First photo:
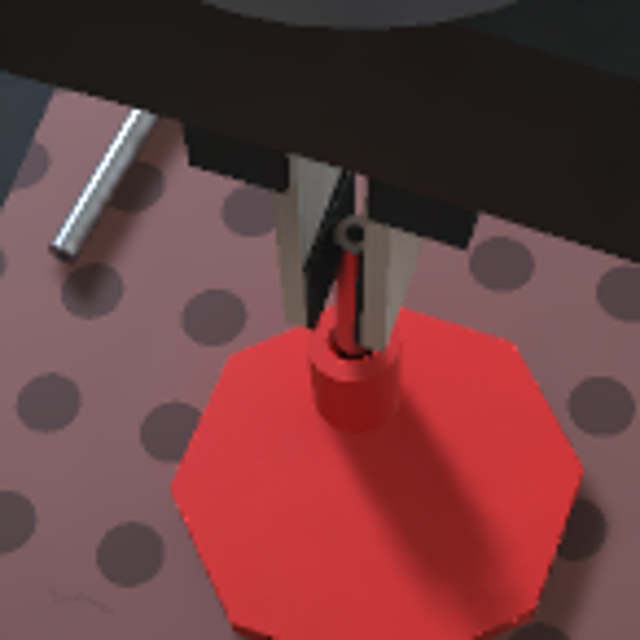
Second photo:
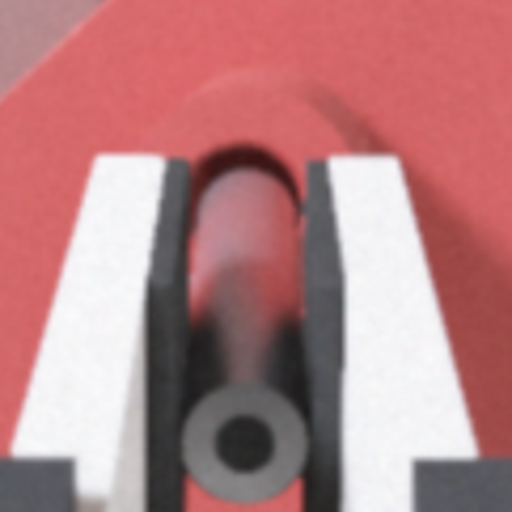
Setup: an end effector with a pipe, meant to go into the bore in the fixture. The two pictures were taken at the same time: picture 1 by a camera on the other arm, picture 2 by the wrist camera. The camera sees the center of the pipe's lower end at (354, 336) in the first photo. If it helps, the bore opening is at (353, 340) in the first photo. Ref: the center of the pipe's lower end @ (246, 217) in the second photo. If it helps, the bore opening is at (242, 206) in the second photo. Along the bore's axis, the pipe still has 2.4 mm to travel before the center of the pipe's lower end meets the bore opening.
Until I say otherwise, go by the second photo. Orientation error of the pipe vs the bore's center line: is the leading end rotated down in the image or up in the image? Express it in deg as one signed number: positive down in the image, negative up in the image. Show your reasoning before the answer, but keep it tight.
Leading end at (246, 217)
30 mm back along its center line: (245, 350)
If it were straight, that would be at (201, 287)
The difference has a component of 64.0 px down in the image
At about 17.62 px/mm, that's 64.0 / 17.62 = 3.6 mm
Its back end leans asin(3.6 / 30) = 7° that way, so its leading end points up in the image
=> -7
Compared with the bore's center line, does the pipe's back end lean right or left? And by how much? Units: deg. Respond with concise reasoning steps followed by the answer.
Leading end at (246, 217)
30 mm back along its center line: (245, 350)
If it were straight, that would be at (201, 287)
The difference has a component of 43.4 px right
At about 17.68 px/mm, that's 43.4 / 17.68 = 2.5 mm
Its back end leans asin(2.5 / 30) = 5° that way, so its leading end points left
=> 5 deg right
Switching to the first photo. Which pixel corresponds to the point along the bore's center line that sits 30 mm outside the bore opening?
(346, 253)
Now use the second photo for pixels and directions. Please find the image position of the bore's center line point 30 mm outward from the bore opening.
(197, 272)
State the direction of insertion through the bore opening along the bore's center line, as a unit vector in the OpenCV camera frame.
[0.07, -0.05, 1.00]
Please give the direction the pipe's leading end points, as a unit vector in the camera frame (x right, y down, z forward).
[-0.02, -0.17, 0.98]
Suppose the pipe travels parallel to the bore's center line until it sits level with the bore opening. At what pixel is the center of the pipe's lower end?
(249, 212)
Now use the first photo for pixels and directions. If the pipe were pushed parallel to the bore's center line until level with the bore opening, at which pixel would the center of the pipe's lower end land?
(355, 343)
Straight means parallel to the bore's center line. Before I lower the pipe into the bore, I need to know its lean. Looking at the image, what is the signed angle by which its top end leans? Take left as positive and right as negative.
-2°
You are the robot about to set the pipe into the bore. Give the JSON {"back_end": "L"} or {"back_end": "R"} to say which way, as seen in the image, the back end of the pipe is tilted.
{"back_end": "R"}
